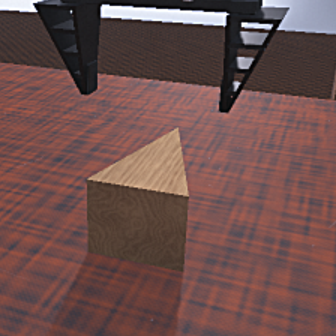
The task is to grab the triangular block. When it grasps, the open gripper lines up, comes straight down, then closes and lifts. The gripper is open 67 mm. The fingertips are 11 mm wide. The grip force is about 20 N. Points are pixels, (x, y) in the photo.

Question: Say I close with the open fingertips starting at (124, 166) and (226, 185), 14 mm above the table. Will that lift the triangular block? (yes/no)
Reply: yes
